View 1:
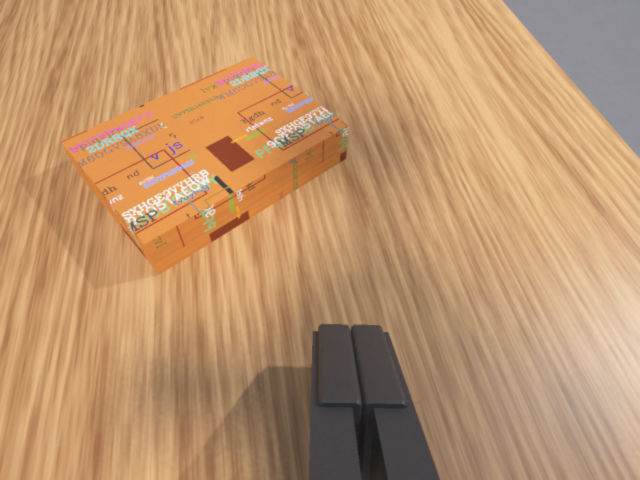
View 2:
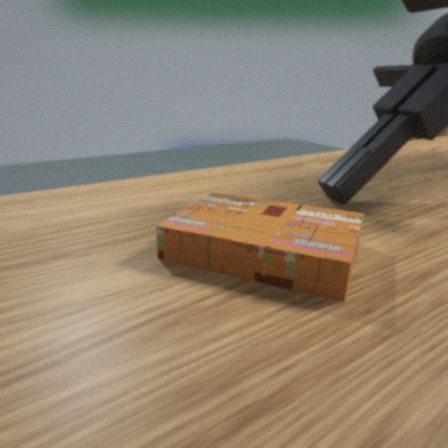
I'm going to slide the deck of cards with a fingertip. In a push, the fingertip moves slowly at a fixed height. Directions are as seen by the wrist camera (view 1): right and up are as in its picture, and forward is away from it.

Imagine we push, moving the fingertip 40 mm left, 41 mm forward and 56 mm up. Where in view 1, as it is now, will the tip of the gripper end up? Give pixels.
[233, 175]

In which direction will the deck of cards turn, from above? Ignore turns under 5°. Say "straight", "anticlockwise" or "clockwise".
straight
